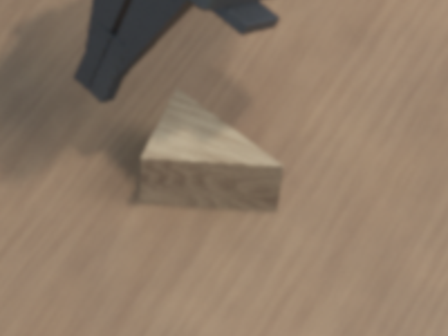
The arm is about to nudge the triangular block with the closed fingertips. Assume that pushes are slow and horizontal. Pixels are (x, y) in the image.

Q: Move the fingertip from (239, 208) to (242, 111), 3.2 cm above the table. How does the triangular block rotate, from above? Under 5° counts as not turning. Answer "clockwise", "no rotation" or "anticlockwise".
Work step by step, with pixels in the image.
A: In the image, it goes mostly up.
The center of mass is at (198, 160). Projected to the push's height, it's at (199, 143).
The push's line passes right of the center of mass.
Pushing up, right of the center of mass, turns it counterclockwise.
Answer: anticlockwise
